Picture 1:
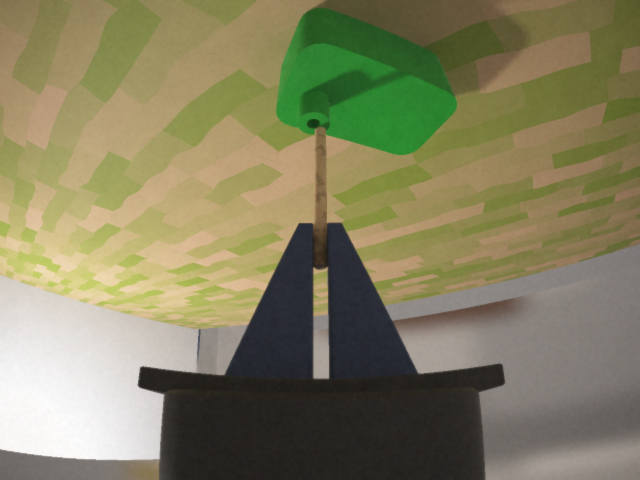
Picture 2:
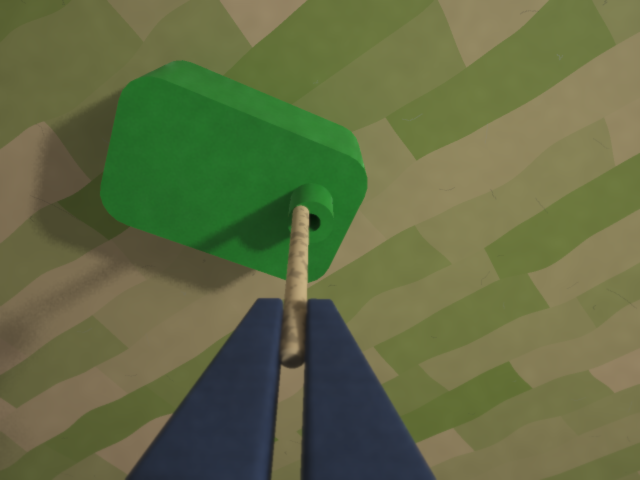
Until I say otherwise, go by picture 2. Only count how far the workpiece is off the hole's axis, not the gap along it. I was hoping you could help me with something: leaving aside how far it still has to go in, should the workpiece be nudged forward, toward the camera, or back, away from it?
back

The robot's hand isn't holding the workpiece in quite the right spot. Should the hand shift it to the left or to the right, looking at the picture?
It should shift it to the right.

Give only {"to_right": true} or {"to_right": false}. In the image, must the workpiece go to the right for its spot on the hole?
{"to_right": true}

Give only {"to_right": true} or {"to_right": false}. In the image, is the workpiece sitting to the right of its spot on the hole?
{"to_right": false}
